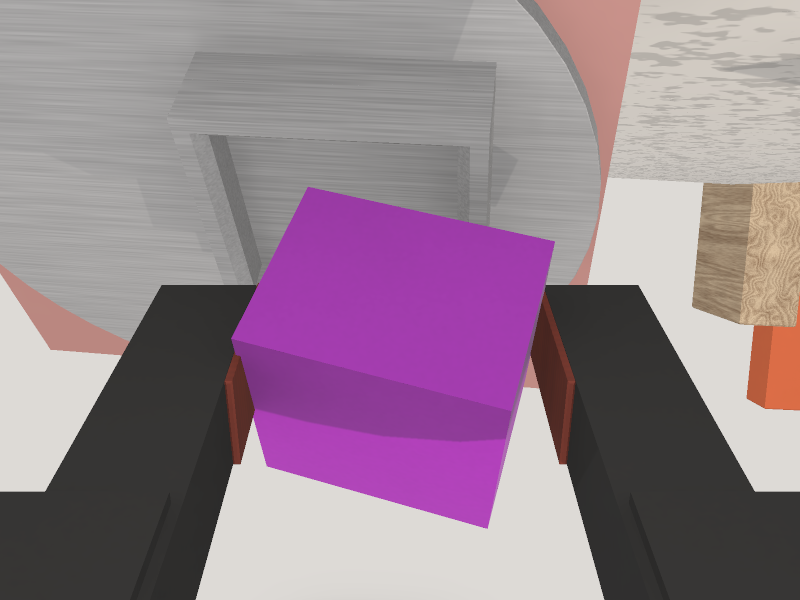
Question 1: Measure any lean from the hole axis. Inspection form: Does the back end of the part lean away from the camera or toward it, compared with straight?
The back end leans 2° away from the camera.
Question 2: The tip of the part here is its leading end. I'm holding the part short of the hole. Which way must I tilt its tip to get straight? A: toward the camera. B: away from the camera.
B
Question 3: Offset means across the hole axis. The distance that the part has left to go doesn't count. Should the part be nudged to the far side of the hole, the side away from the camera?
Yes
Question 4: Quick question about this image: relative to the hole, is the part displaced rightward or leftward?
It's displaced rightward.
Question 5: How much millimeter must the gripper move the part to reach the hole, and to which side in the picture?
13.2 mm to the left
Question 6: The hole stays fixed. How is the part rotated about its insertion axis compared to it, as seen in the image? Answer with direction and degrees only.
clockwise 3 degrees
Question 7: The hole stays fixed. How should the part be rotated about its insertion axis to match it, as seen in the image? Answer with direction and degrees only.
counterclockwise 3 degrees
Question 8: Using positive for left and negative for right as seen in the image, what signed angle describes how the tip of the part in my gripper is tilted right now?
-9°
